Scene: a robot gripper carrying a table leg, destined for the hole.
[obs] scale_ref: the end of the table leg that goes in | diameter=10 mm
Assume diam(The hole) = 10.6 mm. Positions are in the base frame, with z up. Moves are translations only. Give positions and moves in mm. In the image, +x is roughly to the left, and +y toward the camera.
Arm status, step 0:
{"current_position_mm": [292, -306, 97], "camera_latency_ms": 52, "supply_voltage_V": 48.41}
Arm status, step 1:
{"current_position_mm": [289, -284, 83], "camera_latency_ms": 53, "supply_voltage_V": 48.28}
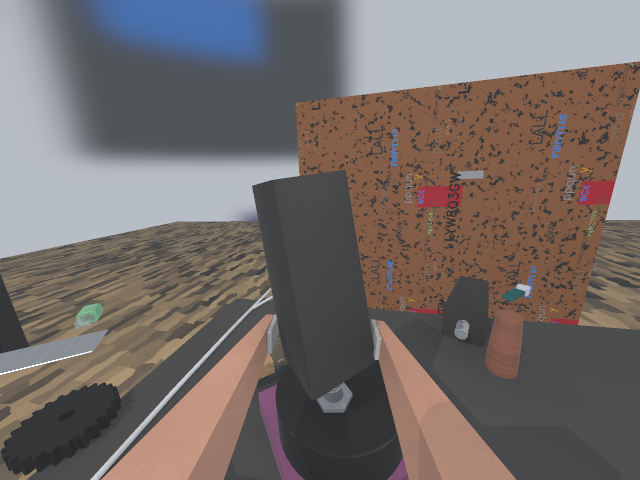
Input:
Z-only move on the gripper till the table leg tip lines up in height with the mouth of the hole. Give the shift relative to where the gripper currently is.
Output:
[0, 0, -9]
